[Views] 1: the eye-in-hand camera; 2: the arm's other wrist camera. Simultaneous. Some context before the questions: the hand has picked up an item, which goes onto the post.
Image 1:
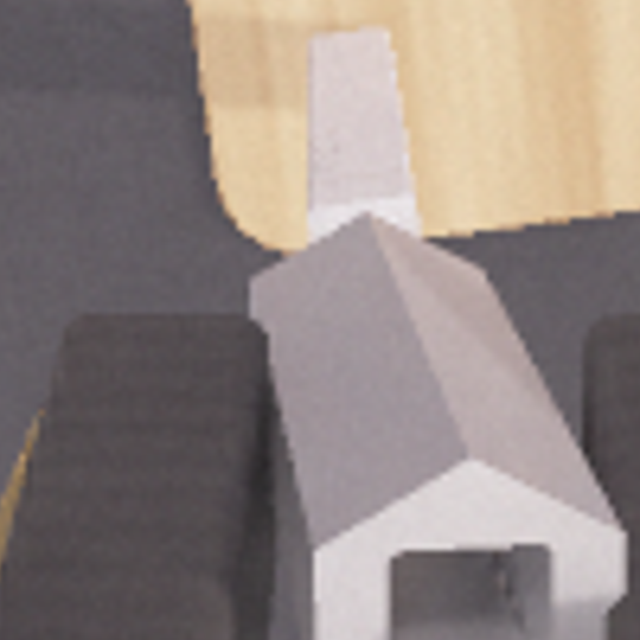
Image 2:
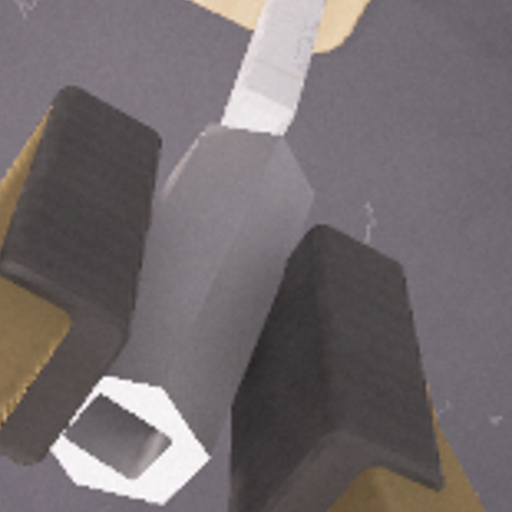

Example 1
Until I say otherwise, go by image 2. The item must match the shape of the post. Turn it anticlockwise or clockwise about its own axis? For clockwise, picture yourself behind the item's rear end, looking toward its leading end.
Anticlockwise
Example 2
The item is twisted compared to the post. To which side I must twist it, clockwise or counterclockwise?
Counterclockwise
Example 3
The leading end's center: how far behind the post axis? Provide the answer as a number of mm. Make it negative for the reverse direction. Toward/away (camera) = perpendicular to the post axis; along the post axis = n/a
-1.1
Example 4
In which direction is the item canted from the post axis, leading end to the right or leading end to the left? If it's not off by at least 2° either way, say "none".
Right
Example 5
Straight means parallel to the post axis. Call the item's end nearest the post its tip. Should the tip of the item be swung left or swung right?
It should be swung left.
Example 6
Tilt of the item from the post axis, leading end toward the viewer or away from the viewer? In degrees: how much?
Away, 2°
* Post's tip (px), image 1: [368, 259]
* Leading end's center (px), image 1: [366, 337]
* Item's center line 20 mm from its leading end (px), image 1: [414, 470]
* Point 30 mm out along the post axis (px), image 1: [382, 434]
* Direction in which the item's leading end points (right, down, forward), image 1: [-0.15, -0.23, 0.96]
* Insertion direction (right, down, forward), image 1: [-0.06, -0.22, 0.97]
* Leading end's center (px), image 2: [244, 181]
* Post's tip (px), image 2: [255, 126]
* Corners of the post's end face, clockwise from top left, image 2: [242, 97], [287, 118], [267, 154], [222, 133]
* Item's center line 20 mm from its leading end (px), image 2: [184, 303]
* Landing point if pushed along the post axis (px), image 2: [263, 120]
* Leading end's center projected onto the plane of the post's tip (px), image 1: [362, 279]
